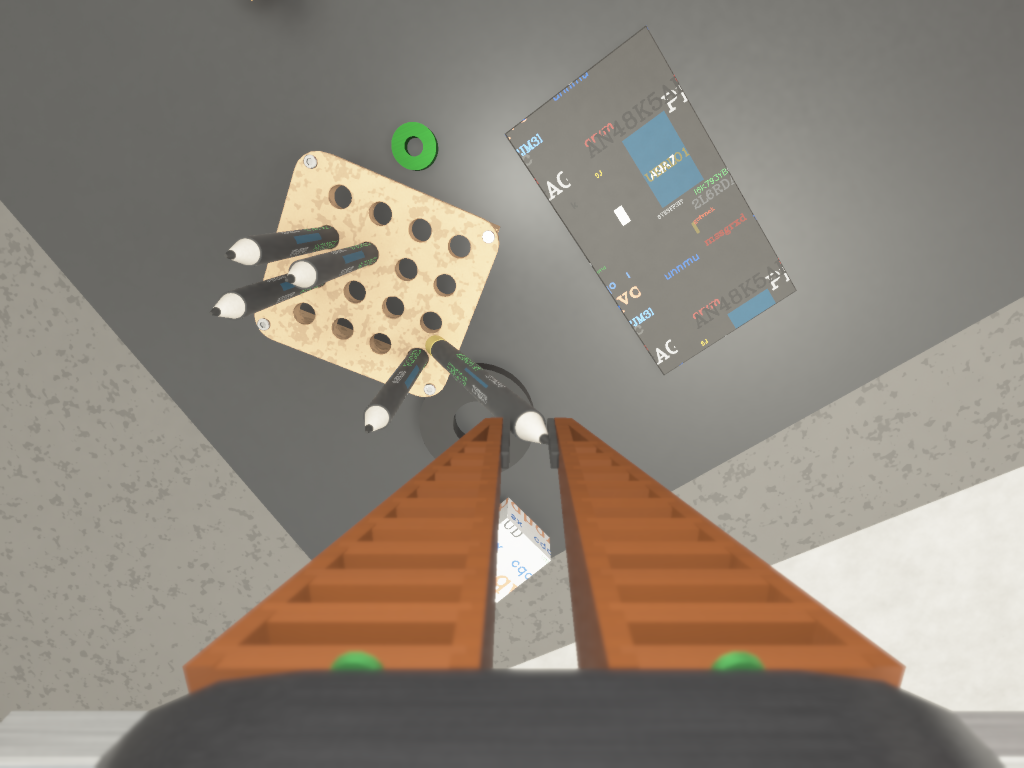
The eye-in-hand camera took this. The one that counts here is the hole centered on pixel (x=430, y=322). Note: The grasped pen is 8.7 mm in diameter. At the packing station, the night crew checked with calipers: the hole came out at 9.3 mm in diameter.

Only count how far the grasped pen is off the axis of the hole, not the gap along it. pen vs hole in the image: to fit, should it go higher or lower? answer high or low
high
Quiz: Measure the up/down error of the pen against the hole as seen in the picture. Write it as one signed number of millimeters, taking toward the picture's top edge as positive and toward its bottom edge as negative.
-9 mm
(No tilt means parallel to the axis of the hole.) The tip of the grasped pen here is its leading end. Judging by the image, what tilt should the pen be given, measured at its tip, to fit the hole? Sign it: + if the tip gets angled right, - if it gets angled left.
21°
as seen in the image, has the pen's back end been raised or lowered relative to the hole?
it's been raised.
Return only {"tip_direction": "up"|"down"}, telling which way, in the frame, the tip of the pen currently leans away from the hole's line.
{"tip_direction": "down"}
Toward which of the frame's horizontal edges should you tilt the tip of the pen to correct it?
Toward the top edge
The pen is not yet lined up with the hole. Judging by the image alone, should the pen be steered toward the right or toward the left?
Toward the left
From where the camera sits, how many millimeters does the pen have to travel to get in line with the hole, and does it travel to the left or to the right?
2 mm, to the left
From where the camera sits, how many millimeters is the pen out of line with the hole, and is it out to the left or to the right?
2 mm, to the right
